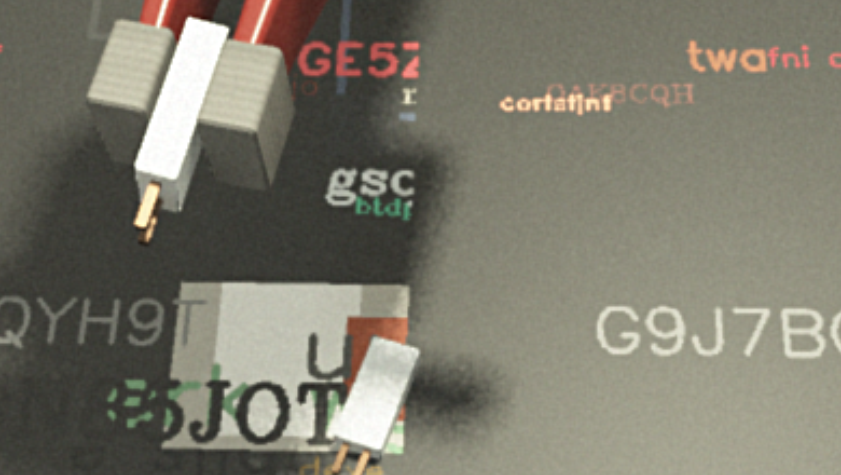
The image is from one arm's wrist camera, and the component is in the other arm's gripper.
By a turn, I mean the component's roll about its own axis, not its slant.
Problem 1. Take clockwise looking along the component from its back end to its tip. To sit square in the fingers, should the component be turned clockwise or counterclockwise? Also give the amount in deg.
8 degrees clockwise
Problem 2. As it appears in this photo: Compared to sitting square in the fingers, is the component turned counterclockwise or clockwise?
Clockwise
